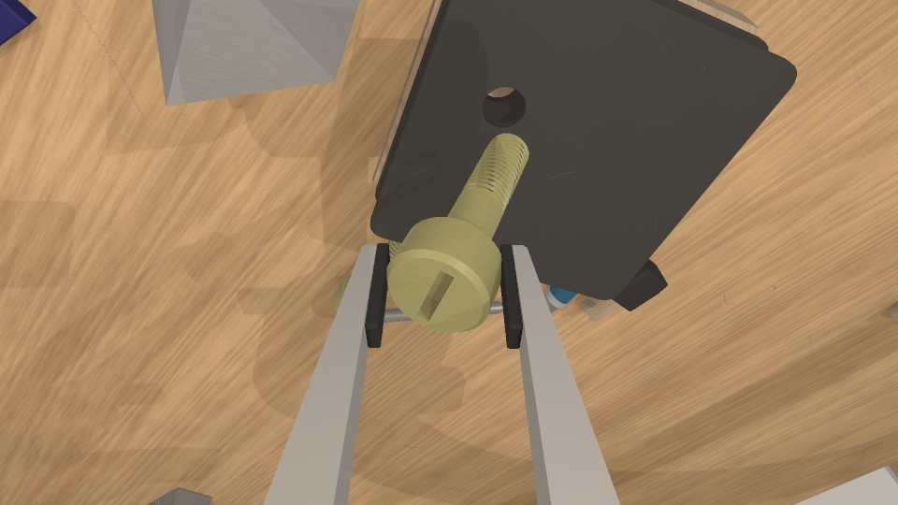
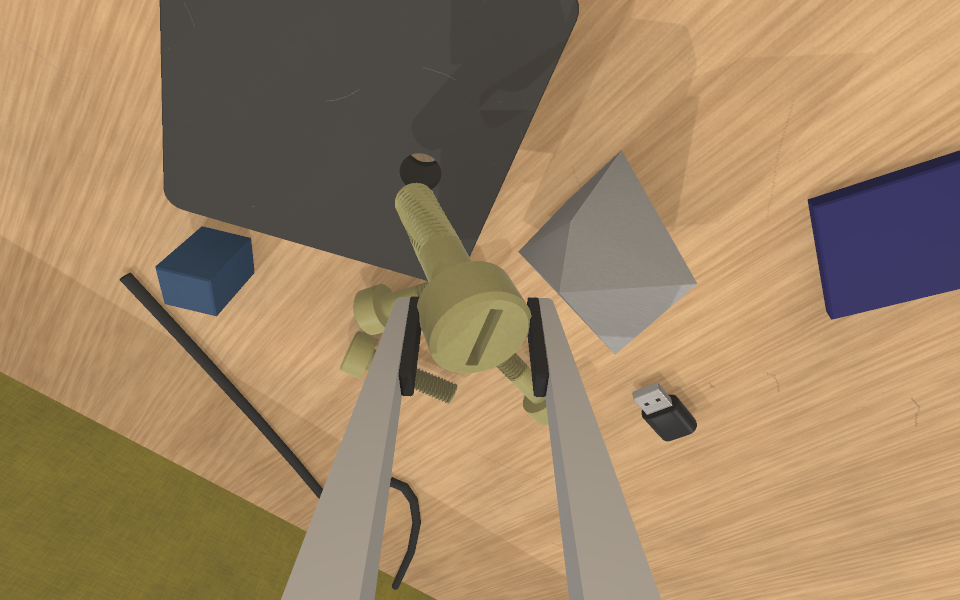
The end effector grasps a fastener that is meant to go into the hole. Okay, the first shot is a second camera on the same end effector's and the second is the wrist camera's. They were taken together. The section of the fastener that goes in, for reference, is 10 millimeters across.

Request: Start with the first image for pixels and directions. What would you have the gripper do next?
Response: Tilt the fastener's tail end 19 deg right and 4 deg farther from the camera, pivoting on its tip. Move the fastener 0.6 mm right and 1.9 mm closer to the camera. Then push it straight in.
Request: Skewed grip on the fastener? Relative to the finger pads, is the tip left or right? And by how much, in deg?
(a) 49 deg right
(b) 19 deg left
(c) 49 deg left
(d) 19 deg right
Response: d
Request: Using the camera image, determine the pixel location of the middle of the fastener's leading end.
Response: x=508, y=151
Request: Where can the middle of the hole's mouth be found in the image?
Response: x=504, y=108
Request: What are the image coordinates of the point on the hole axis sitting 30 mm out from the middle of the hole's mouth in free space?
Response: x=514, y=170
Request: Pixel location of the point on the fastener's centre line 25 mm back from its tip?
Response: x=478, y=211
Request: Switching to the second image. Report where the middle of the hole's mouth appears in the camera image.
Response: x=420, y=172
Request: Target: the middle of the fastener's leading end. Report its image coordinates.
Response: x=414, y=200
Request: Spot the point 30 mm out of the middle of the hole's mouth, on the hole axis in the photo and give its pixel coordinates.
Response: x=409, y=233
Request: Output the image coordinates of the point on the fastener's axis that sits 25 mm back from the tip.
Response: x=442, y=256
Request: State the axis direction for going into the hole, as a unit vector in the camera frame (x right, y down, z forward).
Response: [0.00, -0.65, 0.76]
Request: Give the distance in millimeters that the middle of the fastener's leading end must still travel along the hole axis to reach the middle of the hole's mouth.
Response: 18.5 mm
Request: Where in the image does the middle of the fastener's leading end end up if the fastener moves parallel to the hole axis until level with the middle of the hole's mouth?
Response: x=420, y=166
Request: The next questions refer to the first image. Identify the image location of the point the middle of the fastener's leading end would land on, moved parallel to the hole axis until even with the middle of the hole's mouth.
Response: x=502, y=115
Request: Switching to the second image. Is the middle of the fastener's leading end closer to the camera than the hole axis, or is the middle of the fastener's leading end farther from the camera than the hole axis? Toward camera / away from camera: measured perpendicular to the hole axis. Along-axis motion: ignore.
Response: Closer
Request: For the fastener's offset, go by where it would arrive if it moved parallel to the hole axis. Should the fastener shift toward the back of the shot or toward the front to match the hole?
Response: Toward the back
